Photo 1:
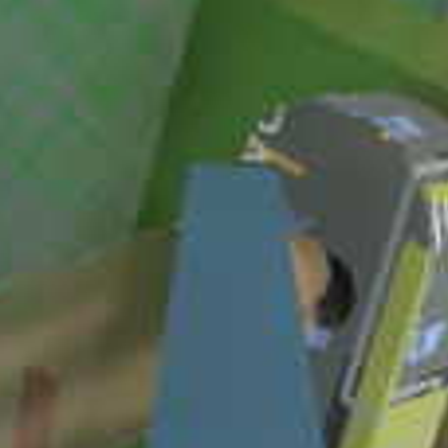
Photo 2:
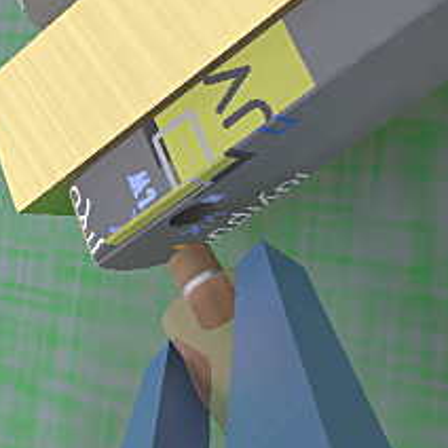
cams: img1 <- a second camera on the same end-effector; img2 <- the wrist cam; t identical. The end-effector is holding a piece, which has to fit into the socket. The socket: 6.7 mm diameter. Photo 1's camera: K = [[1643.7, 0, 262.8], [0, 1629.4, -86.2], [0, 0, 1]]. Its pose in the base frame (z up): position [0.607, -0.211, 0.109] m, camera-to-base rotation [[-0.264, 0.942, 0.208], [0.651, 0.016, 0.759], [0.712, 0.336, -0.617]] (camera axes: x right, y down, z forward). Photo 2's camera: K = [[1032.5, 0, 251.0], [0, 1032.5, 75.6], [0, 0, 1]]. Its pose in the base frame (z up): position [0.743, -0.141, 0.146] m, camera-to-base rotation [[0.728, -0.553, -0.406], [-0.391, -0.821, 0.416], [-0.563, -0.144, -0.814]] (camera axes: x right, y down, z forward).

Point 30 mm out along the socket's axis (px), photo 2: (280, 424)
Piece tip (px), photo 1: (302, 266)

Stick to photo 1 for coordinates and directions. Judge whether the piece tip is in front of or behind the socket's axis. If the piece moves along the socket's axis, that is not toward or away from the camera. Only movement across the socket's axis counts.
In front

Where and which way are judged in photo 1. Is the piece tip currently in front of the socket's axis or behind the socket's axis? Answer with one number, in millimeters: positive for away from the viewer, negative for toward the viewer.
-2.1
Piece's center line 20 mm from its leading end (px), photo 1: (134, 336)
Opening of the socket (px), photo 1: (323, 290)

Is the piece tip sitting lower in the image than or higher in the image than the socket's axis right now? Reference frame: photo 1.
Higher
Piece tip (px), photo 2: (187, 254)

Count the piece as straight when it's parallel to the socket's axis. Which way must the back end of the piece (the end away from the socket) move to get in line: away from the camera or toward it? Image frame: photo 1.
Toward it
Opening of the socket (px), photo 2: (192, 214)
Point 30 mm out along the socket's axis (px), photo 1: (78, 352)
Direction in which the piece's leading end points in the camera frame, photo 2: [-0.49, -0.73, 0.47]
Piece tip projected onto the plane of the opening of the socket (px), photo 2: (176, 226)
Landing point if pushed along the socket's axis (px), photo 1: (334, 258)
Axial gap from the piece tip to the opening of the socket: 4.4 mm
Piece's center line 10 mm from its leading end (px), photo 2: (222, 316)

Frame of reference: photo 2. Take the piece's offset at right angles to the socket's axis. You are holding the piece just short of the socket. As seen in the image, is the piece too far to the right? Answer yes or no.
No

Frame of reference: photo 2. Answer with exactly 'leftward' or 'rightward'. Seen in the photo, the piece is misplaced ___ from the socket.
leftward
